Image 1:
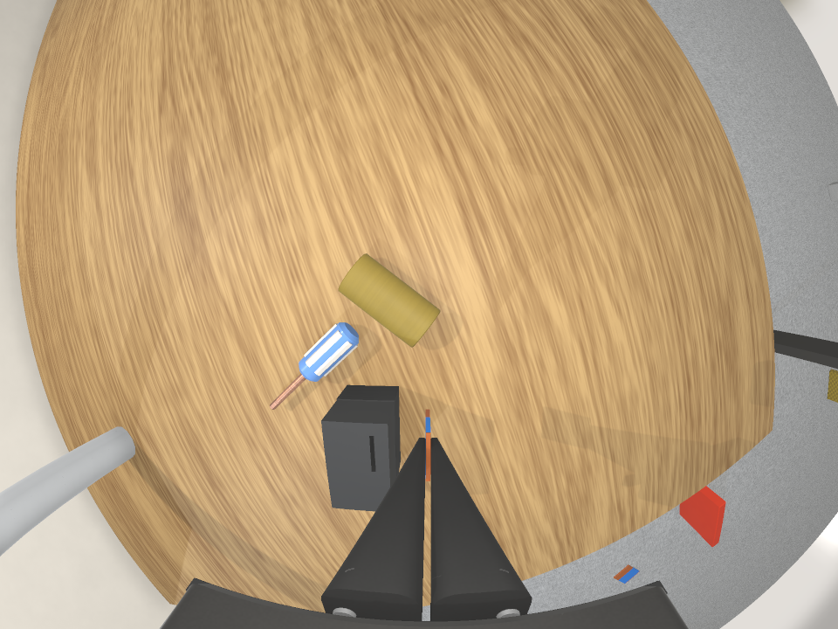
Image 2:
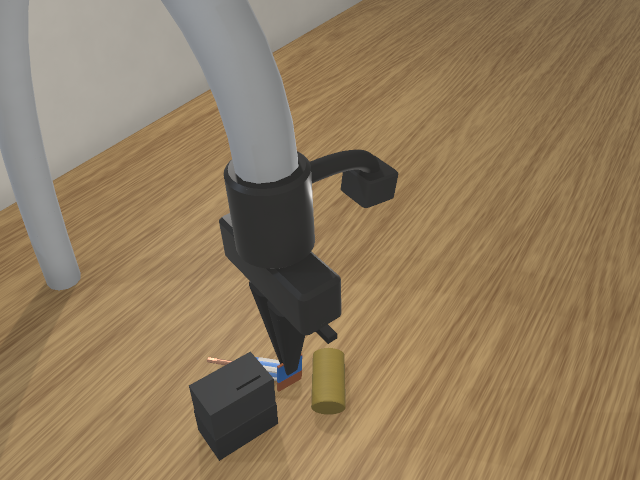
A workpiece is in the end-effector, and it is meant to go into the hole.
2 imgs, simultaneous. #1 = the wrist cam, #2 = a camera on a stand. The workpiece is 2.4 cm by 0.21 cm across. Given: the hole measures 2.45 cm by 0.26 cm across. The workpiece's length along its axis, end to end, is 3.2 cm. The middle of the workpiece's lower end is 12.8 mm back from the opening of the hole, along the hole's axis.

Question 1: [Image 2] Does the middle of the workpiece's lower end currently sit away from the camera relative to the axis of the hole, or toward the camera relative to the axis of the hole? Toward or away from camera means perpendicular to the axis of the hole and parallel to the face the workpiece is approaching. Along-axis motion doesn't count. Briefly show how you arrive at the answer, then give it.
Image 2: leading end at (289, 384), hole at (248, 382)
Image 1: leading end at (427, 430), hole at (372, 454)
Let g be the gap along the axis, d the offset away from image 2's camera, and s the offset to the right in image 2
s ≈ 35.0 mm
In image 2 it looks -7.1 mm out along the axis: 0.61 g + 0.79 d - 0.04 s = -7.1
In image 1 it looks 23.4 mm across the axis (right is positive): -0.98 d + 0.19 s = 23.4
Solving: g = 12.8 mm, d = -17.1 mm
Answer: toward

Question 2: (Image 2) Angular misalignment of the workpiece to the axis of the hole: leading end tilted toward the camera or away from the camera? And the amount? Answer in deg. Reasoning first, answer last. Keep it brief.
Leading end at (289, 384)
10 mm back along its center line: (289, 377)
If it were straight, that would be at (289, 377)
The difference has a component of 0.1 px away from the camera
At about 0.96 px/mm, that's 0.1 / 0.96 = 0.1 mm
Its tail end leans asin(0.1 / 10) = 1° that way, so its leading end points toward the camera
Answer: toward, 1 degree
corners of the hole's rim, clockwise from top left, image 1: (369, 435), (373, 435), (375, 471), (371, 471)
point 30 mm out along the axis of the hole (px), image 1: (363, 481)
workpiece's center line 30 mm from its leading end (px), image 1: (428, 456)
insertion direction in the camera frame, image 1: [0.03, -0.10, 0.99]
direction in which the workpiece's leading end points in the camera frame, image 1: [0.01, -0.06, 1.00]
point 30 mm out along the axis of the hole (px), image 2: (245, 360)
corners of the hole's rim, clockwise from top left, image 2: (235, 388), (259, 374), (261, 376), (237, 390)
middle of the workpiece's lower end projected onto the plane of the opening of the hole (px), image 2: (290, 393)
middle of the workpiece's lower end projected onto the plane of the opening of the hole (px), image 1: (427, 420)
